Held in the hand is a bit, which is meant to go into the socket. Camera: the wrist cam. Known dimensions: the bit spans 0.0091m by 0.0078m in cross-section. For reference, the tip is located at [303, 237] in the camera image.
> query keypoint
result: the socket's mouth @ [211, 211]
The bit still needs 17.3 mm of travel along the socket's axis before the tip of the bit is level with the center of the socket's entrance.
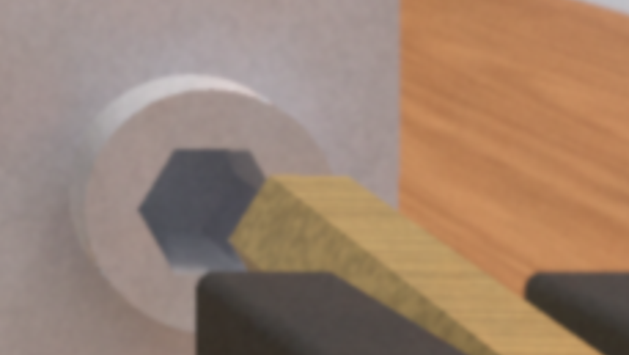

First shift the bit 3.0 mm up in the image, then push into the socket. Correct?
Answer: Not yet. That move goes the wrong way. Tilt the bit's rear end 2° left and 3° up in the image, pivoting on its tip. Move the bit 3.0 mm down in the image. Then push it straight in.

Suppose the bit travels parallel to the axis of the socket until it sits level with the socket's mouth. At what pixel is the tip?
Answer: [214, 167]

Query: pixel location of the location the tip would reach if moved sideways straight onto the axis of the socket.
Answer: [300, 288]

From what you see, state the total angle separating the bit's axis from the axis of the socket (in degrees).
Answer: 3°
